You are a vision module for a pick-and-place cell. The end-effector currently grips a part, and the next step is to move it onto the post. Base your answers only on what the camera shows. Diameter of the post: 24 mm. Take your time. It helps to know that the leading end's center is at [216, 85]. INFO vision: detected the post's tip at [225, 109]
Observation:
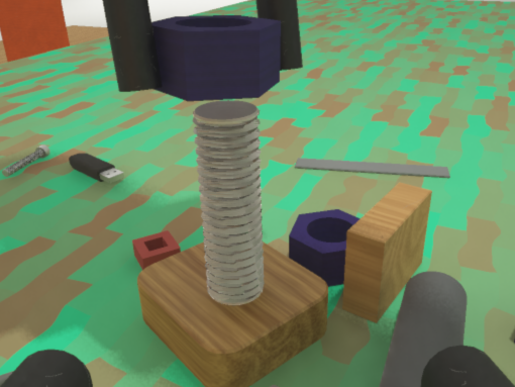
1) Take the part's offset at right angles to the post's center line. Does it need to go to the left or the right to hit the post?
right
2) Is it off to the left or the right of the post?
left
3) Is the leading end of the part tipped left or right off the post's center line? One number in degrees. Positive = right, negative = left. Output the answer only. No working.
-1
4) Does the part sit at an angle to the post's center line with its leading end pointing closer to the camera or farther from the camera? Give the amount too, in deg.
Closer, 2°
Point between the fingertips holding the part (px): [217, 78]
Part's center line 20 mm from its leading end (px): [213, 23]
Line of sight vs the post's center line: 72°
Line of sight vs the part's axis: 77°
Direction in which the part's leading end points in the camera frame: [-0.01, 0.91, 0.42]
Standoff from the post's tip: 9.0 mm
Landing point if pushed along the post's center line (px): [217, 110]
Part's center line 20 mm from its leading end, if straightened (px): [212, 23]
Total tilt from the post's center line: 2°
